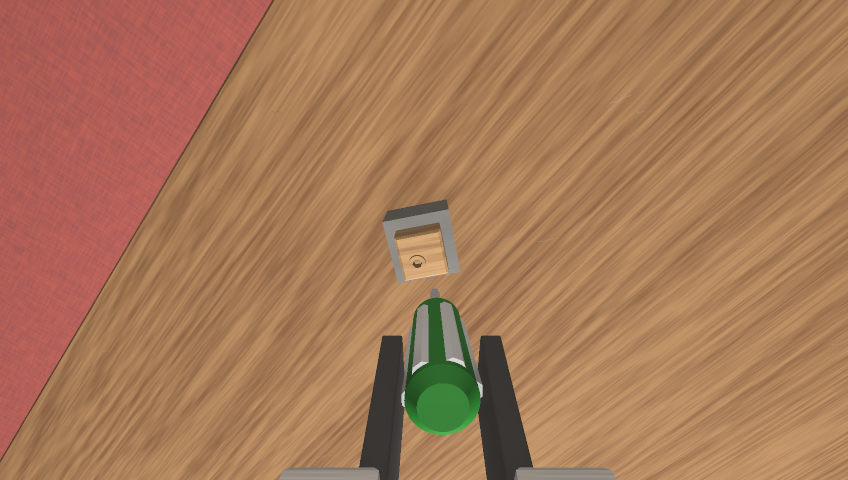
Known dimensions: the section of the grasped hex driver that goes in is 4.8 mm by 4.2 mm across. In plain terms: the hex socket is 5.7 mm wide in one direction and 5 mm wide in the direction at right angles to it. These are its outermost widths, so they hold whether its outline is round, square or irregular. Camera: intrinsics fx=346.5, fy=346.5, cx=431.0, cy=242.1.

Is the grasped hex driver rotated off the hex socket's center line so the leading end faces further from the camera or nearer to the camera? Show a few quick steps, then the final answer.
Leading end at [434, 292]
50 mm back along its center line: [437, 333]
If it were straight, that would be at [436, 360]
The difference has a component of 24.6 px nearer to the camera
At about 2.38 px/mm, that's 24.6 / 2.38 = 10.3 mm
Its back end leans asin(10.3 / 50) = 12° that way, so its leading end points further from the camera
=> further

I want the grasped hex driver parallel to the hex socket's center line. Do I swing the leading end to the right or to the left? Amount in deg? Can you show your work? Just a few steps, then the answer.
Leading end at [434, 292]
50 mm back along its center line: [437, 333]
If it were straight, that would be at [436, 360]
The difference has a component of 0.3 px to the right
At about 2.85 px/mm, that's 0.3 / 2.85 = 0.1 mm
Its back end leans asin(0.1 / 50) = 0° that way
=> 0 degrees

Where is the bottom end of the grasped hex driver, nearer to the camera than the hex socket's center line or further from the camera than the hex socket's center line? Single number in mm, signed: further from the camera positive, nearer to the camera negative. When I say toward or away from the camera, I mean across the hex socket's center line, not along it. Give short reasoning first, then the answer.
Leading end at [434, 292], hex socket at [417, 263]
Gap along the axis ≈ 31.5 mm
Pushed straight in, it lands at [434, 266]
Its miss has a component of 2.0 px further from the camera
Scale that way ≈ 1.59 px/mm
Offset = 2.0 / 1.59 = 1.3 mm
=> 1.3

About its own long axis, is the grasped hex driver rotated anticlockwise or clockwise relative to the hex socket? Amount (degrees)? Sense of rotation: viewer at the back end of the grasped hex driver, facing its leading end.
Can't tell exactly from this view: somewhere between 23 degrees clockwise and 8 degrees anticlockwise. A closer look or another angle would help.
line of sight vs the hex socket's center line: 24 degrees
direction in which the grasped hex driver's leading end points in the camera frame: [-0.01, -0.14, 0.99]
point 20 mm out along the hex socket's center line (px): [415, 279]
